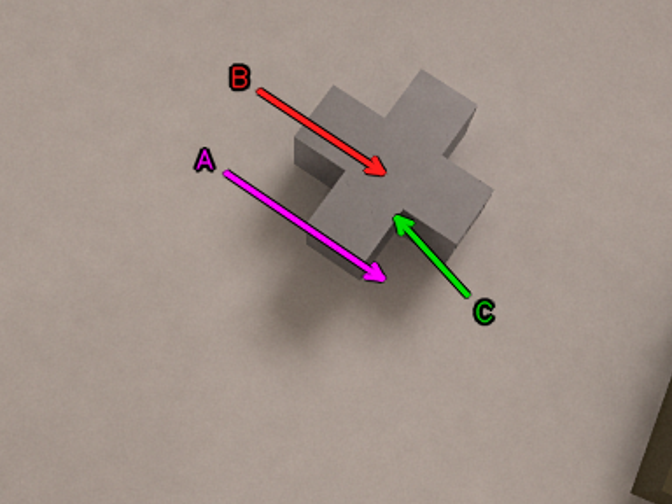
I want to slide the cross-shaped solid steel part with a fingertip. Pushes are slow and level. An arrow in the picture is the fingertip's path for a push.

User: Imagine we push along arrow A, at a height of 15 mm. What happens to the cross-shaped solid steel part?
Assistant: It slides, and turns counterclockwise by about 45° (seen from above).
